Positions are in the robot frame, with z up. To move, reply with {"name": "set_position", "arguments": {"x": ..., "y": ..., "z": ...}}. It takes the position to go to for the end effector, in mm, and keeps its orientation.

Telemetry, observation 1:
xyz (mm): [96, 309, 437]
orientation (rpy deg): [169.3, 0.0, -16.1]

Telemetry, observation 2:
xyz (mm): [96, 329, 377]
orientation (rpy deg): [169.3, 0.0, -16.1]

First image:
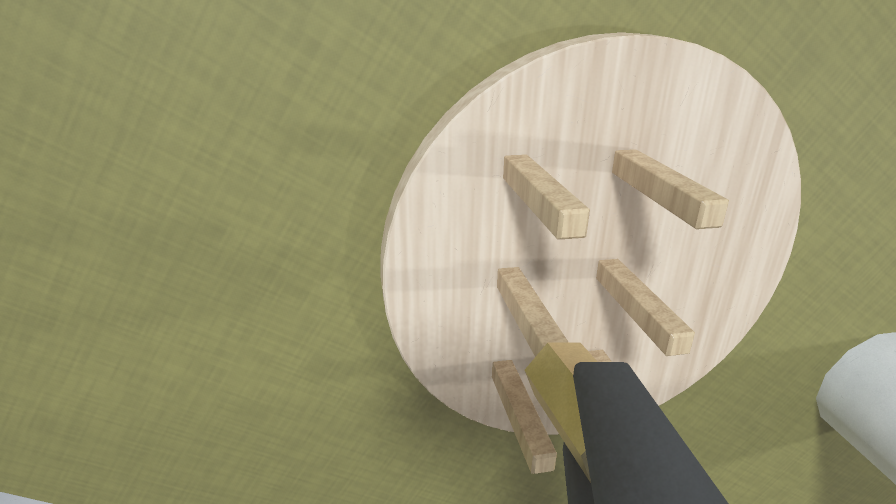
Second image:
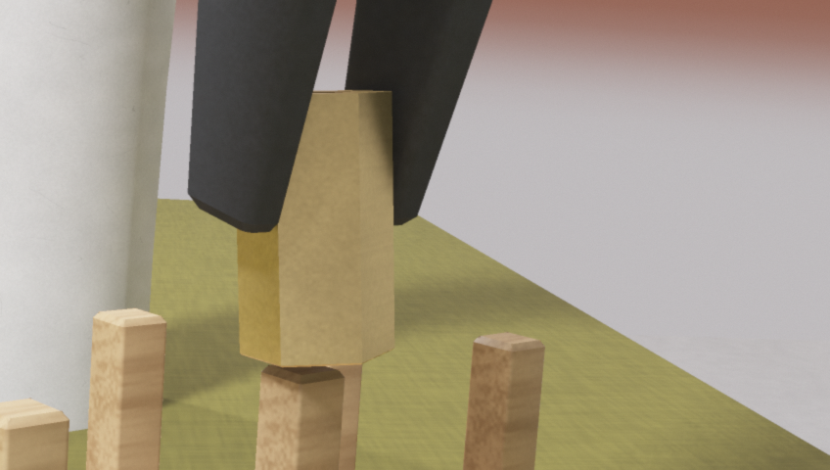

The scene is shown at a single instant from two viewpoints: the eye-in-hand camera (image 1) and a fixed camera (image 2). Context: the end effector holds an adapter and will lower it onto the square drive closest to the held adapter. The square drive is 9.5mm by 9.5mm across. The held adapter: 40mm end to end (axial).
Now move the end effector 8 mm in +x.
{"name": "set_position", "arguments": {"x": 104, "y": 329, "z": 377}}

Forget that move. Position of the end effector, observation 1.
[96, 309, 437]

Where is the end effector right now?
[96, 329, 377]
